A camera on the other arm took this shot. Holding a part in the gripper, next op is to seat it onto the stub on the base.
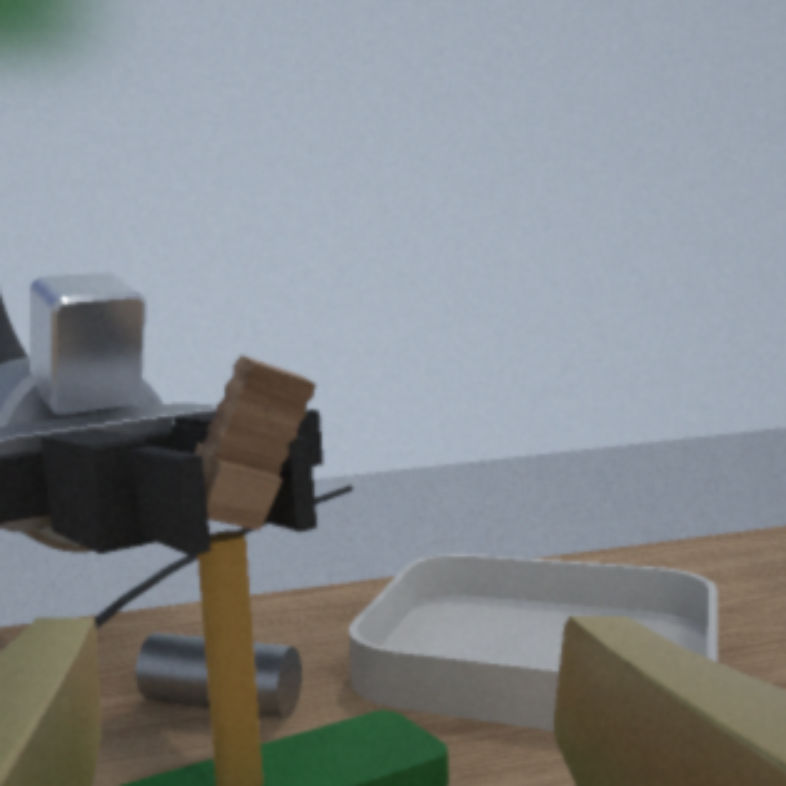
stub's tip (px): x=221, y=536
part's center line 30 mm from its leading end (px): x=266, y=397
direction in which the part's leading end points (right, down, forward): [-0.38, 0.90, 0.22]
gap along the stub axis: 6 mm
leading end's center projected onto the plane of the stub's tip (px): x=220, y=536

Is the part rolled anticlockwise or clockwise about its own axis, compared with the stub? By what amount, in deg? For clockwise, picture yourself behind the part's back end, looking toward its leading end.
anticlockwise, 4°

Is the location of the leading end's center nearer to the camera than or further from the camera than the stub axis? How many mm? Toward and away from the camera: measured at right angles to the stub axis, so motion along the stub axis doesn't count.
Can't tell exactly from this view: somewhere between 4 mm nearer and 6 mm further. A closer look or another angle would help.

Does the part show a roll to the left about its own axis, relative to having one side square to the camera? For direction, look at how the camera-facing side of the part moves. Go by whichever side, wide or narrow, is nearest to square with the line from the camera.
no

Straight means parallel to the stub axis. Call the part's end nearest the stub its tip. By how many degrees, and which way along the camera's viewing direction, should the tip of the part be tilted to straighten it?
3° toward the camera

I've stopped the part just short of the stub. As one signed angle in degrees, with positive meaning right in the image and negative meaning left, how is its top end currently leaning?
26°
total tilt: 26°
